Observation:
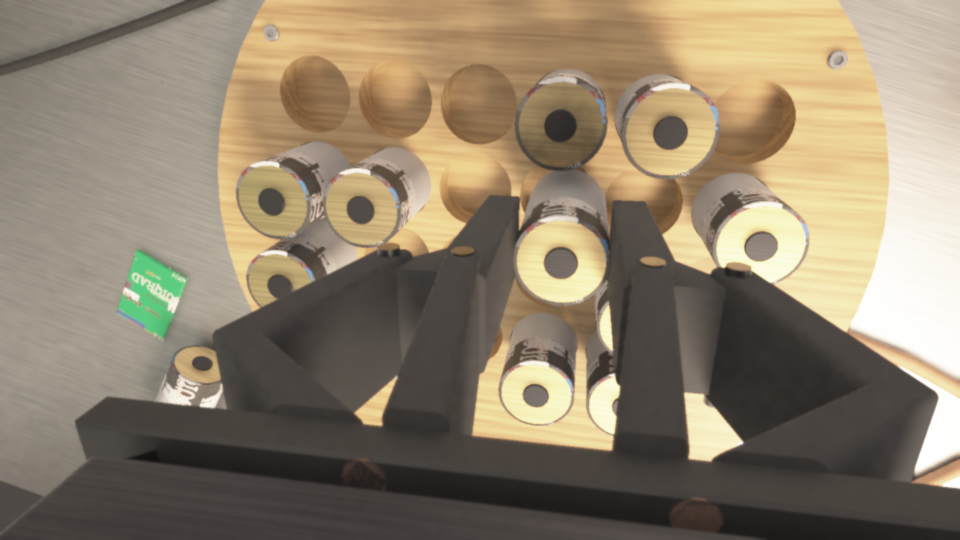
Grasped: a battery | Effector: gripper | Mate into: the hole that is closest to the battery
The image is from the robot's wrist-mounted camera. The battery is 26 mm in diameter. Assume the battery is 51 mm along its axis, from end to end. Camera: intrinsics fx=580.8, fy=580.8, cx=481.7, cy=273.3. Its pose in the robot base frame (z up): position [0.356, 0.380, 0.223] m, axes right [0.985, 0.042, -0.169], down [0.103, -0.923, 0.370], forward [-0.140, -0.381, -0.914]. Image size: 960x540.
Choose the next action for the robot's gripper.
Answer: Tilt the battery's tail end 2.1° toward the top of the picture, pivoting on its tip. Move the battery 3.8 mm left and 0.8 mm toward the top of the picture. Then guide it straight in.

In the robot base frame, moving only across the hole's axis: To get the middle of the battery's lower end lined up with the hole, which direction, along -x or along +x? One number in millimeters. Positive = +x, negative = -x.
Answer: -3.8

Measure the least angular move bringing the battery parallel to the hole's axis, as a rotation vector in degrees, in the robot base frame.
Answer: [-2, 0, 0]

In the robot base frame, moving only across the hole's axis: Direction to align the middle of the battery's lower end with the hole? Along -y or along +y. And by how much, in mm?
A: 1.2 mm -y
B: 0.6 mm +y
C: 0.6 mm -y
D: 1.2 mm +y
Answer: B

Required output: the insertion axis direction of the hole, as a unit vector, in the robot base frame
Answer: [0.00, 0.00, -1.00]
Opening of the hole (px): [557, 196]
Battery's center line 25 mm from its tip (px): [564, 230]
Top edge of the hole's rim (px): [559, 159]
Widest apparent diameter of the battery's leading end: 77 px
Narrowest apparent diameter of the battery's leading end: 72 px
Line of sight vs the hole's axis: 14.5°
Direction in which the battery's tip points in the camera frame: [0.16, -0.40, 0.90]
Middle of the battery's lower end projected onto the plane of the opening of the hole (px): [567, 199]
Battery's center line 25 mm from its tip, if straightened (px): [564, 227]
